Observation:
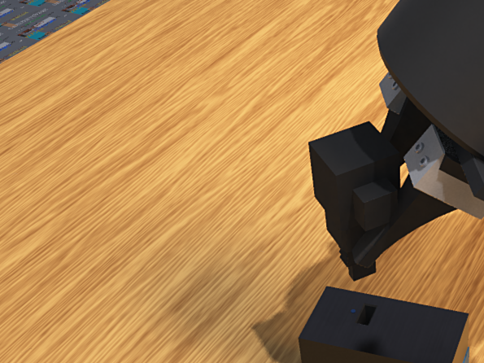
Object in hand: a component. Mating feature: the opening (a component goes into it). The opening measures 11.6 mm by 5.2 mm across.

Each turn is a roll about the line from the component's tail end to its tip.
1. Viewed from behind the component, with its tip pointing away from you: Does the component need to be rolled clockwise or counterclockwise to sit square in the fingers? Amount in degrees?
Clockwise, 18°

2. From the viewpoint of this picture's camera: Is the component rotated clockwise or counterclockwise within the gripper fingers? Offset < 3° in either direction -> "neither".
Counterclockwise
